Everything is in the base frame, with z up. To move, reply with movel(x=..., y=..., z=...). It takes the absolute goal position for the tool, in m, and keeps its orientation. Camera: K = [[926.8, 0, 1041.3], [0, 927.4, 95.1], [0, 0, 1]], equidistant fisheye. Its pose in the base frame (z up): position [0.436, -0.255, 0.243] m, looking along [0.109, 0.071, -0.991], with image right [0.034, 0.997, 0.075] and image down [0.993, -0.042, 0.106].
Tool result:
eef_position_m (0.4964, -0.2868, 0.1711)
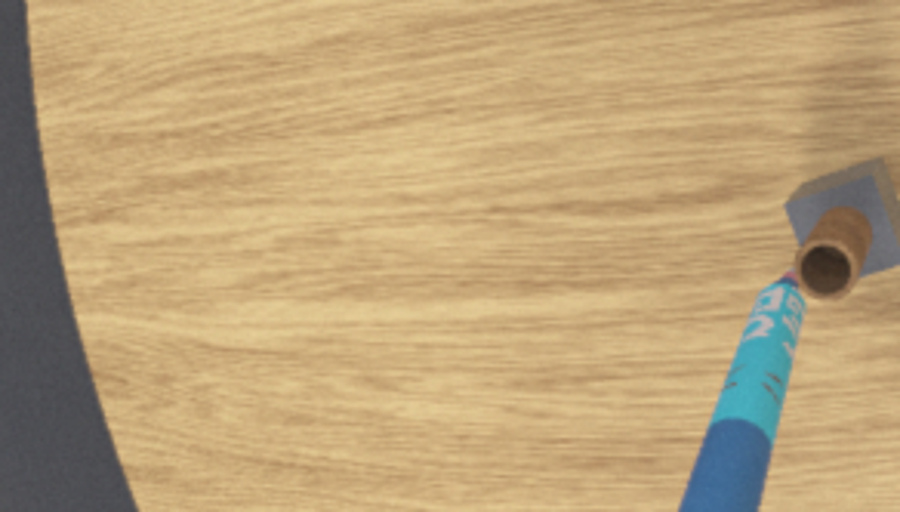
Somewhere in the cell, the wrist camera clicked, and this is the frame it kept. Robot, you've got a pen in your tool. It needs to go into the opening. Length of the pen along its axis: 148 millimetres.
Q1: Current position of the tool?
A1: (0.4964, -0.2868, 0.1711)
